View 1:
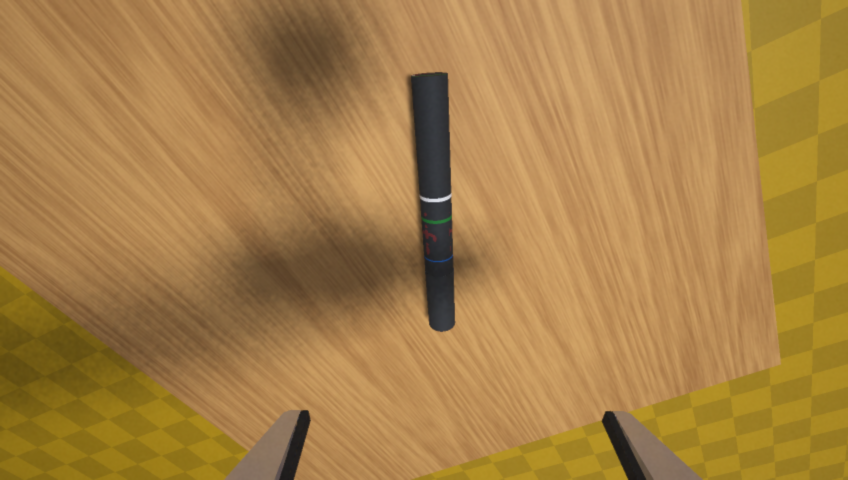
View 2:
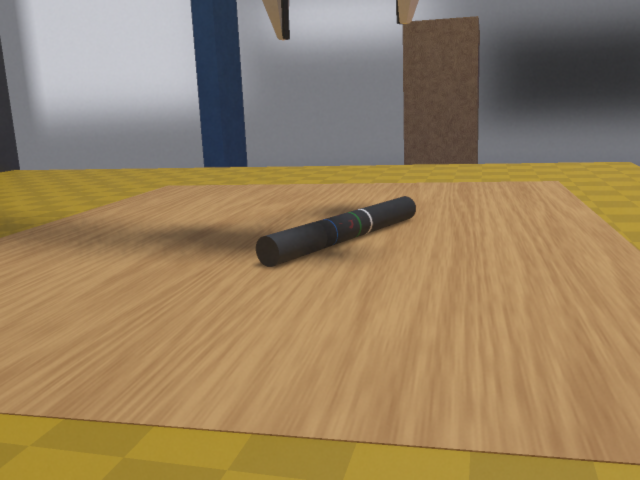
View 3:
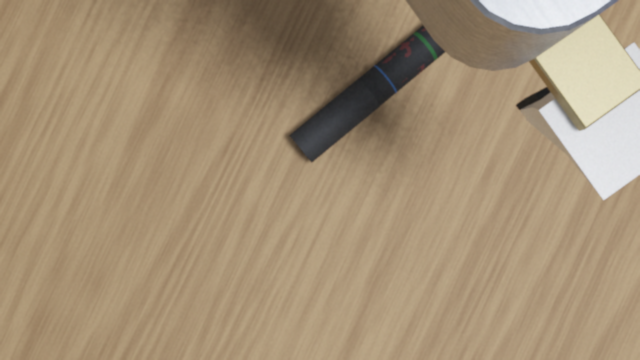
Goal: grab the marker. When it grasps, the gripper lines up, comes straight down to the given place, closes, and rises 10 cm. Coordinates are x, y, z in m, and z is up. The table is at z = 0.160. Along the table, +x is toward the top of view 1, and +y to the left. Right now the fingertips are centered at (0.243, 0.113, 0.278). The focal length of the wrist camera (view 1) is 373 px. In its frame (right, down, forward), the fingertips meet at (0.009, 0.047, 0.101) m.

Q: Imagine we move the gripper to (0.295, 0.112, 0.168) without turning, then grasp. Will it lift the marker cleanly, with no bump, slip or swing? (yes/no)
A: yes

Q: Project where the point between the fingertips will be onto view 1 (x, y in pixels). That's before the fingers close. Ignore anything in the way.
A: (444, 125)

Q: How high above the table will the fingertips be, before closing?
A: 0.008 m

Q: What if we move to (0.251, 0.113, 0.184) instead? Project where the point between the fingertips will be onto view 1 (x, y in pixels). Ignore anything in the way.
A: (441, 228)

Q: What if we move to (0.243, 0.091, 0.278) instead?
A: (540, 414)

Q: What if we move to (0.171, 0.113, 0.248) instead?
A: (444, 460)

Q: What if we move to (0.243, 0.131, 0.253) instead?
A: (397, 346)

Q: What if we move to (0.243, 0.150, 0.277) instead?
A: (323, 411)

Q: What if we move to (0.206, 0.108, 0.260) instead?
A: (463, 435)
